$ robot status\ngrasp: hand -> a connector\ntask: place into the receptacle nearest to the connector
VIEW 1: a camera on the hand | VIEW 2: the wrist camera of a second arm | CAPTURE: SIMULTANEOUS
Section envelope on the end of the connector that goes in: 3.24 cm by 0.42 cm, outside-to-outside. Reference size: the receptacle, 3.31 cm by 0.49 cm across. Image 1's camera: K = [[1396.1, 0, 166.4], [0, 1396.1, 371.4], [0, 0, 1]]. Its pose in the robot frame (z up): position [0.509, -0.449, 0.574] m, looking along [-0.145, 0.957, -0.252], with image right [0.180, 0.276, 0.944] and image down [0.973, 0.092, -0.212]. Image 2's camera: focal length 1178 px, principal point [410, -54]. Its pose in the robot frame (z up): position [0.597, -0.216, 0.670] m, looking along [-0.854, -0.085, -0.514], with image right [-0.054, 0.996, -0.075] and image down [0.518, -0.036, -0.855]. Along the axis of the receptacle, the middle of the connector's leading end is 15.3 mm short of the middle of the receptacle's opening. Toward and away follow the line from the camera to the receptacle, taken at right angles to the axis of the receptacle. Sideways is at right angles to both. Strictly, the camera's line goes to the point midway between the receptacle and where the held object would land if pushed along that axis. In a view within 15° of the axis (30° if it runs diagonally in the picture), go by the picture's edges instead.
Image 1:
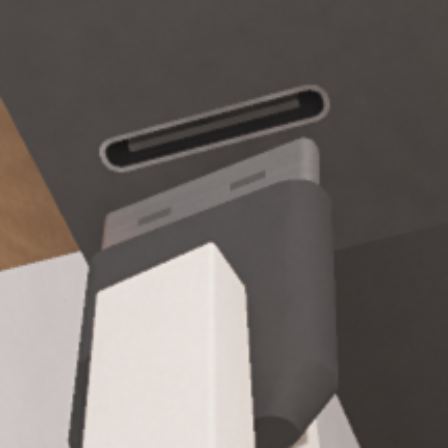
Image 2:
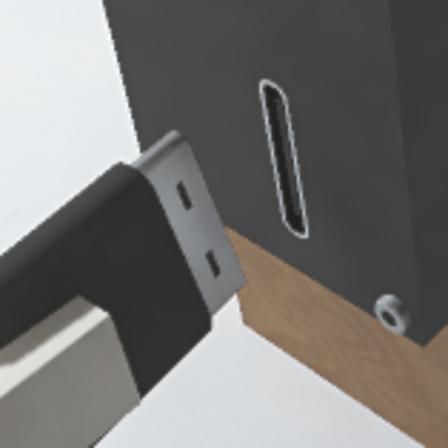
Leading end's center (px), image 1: [208, 186]
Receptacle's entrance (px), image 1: [212, 129]
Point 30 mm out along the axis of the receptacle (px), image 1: [213, 268]
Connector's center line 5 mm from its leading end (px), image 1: [207, 211]
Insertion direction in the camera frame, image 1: [0.02, -0.73, 0.69]
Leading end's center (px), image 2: [210, 209]
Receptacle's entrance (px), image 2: [284, 162]
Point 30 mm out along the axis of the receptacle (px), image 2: [147, 269]
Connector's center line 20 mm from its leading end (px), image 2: [117, 291]
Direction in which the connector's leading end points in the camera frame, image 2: [0.60, -0.49, 0.64]
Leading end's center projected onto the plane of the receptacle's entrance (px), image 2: [277, 157]
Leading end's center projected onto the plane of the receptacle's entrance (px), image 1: [208, 119]
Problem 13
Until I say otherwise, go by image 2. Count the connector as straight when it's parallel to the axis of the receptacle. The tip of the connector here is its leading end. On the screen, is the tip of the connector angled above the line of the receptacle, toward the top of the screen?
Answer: Yes
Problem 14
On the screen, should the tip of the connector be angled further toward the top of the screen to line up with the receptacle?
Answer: No
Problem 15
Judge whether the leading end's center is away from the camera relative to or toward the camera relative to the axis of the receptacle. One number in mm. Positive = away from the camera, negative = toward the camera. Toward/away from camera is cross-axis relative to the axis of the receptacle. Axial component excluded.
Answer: 1.3
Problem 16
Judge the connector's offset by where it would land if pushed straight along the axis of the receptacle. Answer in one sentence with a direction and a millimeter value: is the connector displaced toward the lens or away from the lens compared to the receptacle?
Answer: It is displaced 1.3 mm away from the lens.
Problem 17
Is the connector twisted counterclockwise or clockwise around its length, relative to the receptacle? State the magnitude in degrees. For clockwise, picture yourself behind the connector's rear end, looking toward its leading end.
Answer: Counterclockwise, 11°
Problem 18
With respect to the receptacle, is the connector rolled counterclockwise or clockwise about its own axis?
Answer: Counterclockwise
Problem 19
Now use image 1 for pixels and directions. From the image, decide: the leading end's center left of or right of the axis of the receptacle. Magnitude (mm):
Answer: Left, 0.6 mm
